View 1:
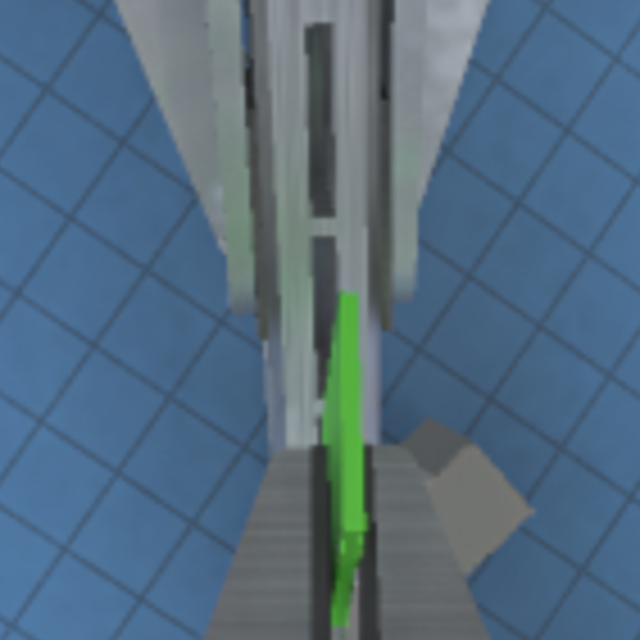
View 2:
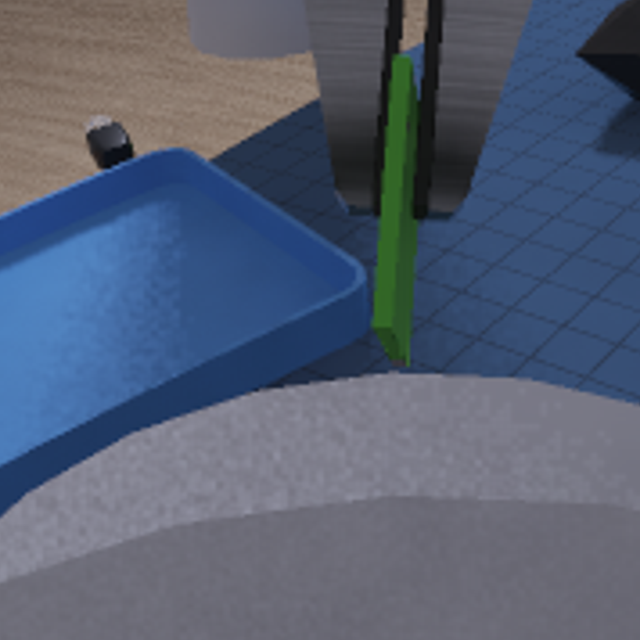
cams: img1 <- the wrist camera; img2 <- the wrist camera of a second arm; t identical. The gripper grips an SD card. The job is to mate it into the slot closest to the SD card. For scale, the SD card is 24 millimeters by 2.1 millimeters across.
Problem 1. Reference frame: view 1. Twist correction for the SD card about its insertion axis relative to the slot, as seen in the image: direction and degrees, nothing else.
counterclockwise 5°
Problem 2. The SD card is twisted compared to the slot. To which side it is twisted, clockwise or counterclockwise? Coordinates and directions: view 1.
Clockwise
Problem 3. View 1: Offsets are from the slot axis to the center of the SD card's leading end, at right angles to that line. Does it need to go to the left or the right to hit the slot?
left
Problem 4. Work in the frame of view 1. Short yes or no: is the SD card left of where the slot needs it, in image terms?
No
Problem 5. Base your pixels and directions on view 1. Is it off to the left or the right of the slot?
right
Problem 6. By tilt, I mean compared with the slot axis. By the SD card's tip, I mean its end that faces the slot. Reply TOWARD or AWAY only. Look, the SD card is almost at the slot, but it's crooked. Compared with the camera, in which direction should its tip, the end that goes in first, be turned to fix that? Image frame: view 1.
AWAY
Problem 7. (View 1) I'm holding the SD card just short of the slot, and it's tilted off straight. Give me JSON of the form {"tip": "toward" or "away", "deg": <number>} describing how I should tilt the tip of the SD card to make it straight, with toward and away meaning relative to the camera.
{"tip": "away", "deg": 14}
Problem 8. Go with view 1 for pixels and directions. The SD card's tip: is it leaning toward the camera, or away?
toward
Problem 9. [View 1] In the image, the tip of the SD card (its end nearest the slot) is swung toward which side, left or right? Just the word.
right
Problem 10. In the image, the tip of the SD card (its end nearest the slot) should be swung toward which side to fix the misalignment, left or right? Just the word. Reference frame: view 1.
left
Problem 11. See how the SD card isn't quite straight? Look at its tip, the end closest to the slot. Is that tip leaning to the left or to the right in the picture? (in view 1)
Right
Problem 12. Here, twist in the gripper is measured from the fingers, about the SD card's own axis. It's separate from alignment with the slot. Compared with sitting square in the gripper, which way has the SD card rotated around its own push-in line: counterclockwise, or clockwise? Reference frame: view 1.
It has rotated clockwise, by 6 degrees.
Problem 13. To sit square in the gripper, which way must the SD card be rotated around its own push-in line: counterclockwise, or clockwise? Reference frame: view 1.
It must be rotated counterclockwise, by 6 degrees.
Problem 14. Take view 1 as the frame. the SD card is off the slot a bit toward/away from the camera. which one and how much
toward, 2.3 mm
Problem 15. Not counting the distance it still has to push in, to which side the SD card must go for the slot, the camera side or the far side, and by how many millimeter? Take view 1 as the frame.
To the far side, 2.3 mm.
